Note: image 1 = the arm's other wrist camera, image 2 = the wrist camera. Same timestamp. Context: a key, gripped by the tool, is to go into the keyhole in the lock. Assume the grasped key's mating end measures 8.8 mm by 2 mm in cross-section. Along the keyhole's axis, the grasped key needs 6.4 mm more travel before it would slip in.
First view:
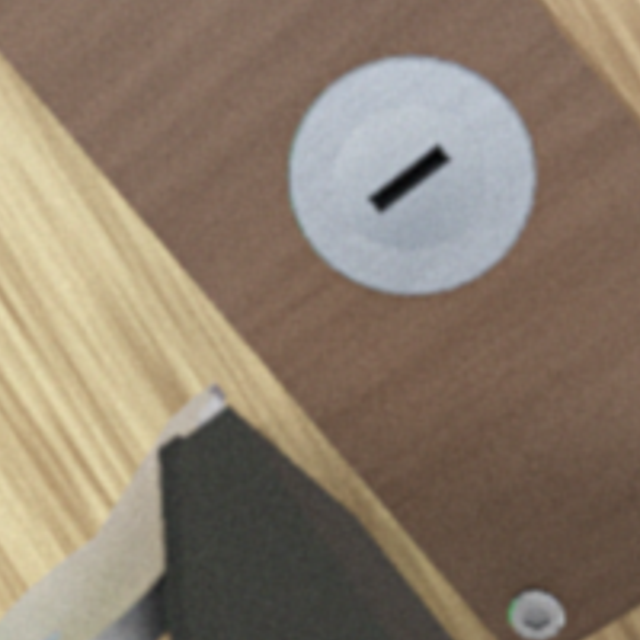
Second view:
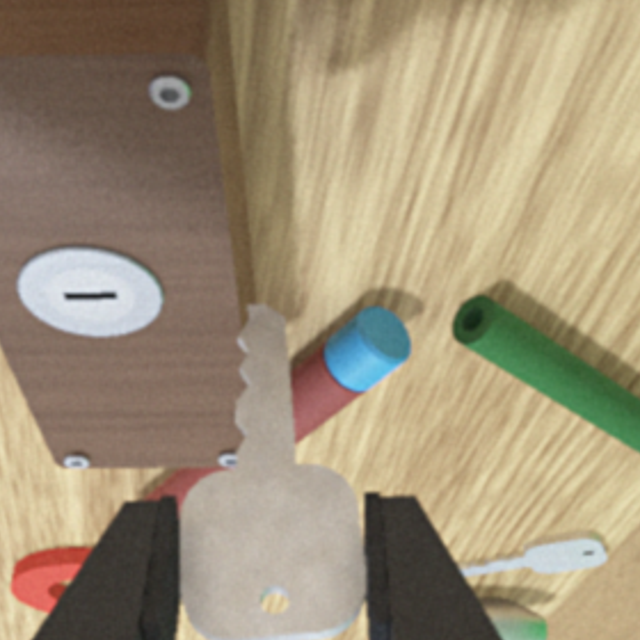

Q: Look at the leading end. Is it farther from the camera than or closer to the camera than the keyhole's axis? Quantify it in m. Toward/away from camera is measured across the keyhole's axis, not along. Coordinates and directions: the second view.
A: 0.0093 m closer

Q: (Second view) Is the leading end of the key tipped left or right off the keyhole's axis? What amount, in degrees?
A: 4° left

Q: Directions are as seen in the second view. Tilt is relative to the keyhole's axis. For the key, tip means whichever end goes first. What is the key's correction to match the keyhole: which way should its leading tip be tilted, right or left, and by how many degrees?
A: Right, 4 degrees
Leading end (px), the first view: (211, 396)
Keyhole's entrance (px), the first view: (409, 179)
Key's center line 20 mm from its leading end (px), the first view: (161, 482)
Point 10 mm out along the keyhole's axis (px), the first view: (404, 201)
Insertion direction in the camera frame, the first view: [0.24, -0.24, 0.94]
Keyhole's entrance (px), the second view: (90, 295)
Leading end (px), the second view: (256, 308)
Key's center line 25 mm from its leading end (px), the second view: (265, 443)
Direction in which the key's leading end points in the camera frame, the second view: [-0.08, -0.83, 0.55]
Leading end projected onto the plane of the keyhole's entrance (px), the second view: (257, 277)
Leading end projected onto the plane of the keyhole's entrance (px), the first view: (221, 375)
